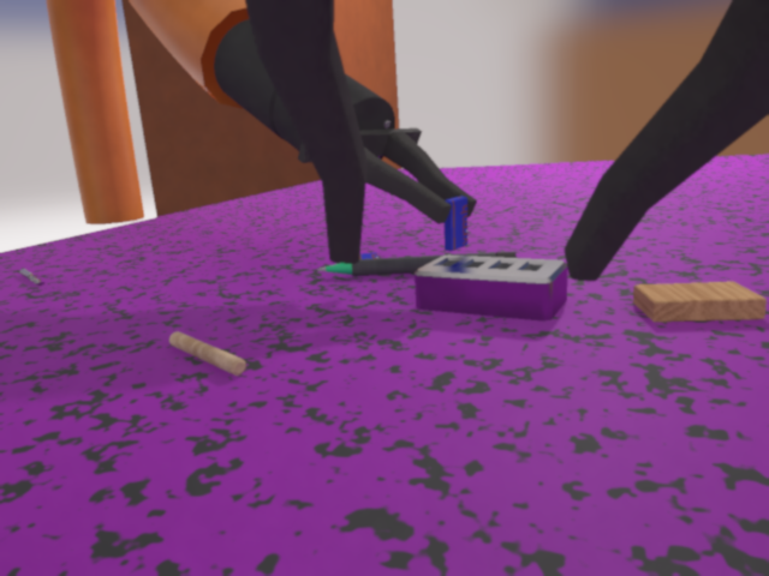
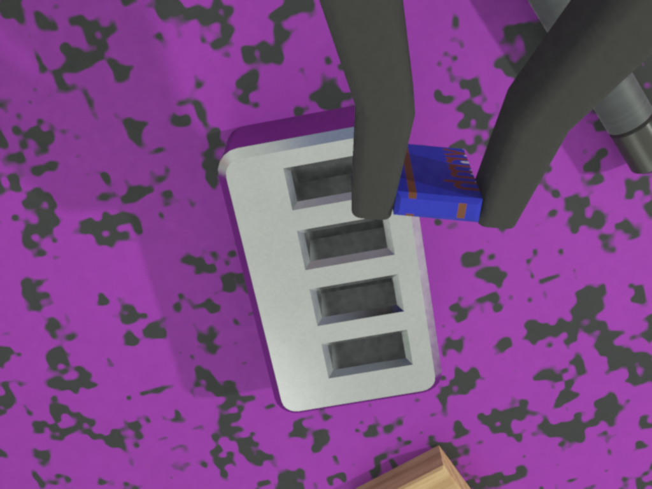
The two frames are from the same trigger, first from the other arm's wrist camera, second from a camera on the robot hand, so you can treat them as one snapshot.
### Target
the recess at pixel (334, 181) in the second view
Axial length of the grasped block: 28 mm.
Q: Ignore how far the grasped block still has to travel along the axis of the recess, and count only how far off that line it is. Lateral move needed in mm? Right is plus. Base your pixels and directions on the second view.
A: -20.1 mm
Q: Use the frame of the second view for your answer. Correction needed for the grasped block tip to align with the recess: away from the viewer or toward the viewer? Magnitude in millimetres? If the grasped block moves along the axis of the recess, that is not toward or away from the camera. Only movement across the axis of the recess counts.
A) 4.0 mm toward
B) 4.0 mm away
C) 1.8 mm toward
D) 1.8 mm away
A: D
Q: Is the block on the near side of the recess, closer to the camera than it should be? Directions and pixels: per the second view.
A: Yes
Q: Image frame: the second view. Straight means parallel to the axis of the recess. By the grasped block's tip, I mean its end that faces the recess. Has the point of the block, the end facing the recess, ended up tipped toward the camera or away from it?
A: Toward the camera
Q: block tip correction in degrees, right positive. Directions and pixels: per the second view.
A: -3
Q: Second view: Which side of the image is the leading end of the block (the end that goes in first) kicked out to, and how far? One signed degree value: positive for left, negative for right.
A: -3°
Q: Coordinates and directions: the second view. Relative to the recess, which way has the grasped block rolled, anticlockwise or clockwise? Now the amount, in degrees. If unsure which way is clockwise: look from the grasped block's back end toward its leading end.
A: clockwise, 15°
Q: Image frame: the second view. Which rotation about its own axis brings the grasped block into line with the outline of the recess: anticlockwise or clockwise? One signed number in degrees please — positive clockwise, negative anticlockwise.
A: -15
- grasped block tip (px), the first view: (456, 248)
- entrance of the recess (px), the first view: (448, 261)
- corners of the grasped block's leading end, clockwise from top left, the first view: (446, 250), (461, 245), (465, 246), (451, 251)
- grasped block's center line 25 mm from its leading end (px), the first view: (455, 204)
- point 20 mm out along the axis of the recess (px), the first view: (447, 224)
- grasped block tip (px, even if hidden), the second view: (424, 154)
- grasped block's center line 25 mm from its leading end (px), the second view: (436, 201)
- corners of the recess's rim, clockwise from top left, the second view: (290, 173), (372, 158), (378, 189), (297, 203)
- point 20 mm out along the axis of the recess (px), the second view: (337, 215)
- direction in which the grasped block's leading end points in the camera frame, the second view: [0.03, -0.44, 0.90]
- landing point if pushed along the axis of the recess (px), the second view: (423, 150)
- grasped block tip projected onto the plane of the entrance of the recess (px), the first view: (456, 253)
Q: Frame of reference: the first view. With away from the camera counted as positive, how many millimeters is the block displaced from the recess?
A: 19.7 mm
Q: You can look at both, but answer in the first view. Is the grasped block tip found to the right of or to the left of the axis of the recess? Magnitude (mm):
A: right, 4.4 mm
